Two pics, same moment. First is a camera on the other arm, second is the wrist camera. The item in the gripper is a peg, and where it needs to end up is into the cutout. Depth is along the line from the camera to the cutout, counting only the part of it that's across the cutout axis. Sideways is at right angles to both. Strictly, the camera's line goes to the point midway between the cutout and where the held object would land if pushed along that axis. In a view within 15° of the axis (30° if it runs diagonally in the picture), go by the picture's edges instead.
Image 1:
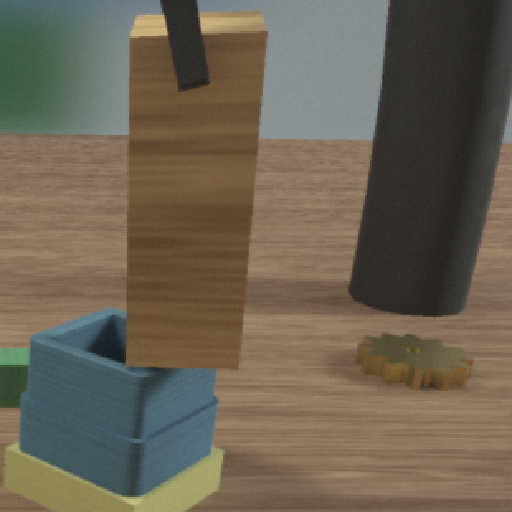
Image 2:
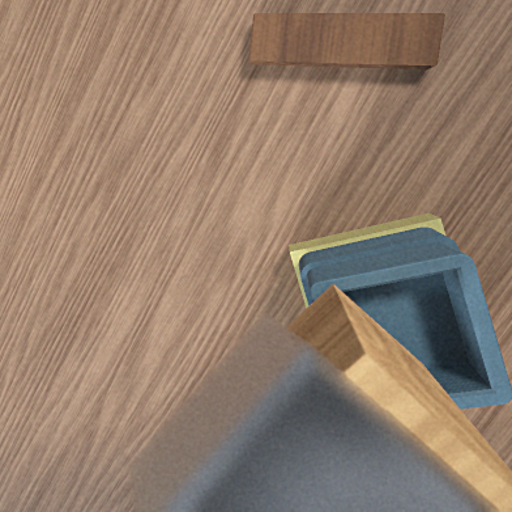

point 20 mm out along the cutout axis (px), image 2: [423, 366]
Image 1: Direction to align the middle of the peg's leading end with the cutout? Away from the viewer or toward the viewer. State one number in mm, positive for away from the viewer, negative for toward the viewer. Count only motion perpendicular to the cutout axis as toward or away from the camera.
11.2
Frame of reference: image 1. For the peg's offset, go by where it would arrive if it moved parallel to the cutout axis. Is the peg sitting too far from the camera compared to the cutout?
No
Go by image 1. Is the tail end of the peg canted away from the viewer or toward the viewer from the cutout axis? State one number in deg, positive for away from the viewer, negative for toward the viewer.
-7.3
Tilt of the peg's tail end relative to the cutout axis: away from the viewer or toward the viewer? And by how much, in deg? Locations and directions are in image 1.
7.3° toward
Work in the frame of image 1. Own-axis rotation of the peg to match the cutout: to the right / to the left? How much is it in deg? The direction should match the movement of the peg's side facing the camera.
32.0° left
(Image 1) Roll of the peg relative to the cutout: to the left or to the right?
right
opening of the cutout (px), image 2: [406, 341]
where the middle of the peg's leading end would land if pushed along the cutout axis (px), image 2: [335, 352]
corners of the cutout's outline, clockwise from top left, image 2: [327, 296], [457, 271], [493, 390], [359, 406]
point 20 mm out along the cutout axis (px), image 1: [131, 280]
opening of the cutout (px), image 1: [125, 338]
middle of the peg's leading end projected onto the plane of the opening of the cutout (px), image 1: [180, 355]
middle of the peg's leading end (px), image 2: [336, 357]
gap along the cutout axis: 4.4 mm
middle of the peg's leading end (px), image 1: [182, 342]
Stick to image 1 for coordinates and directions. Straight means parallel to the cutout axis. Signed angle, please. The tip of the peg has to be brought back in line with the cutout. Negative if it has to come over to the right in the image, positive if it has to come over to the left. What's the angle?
4.0°
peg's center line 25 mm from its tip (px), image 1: [185, 269]
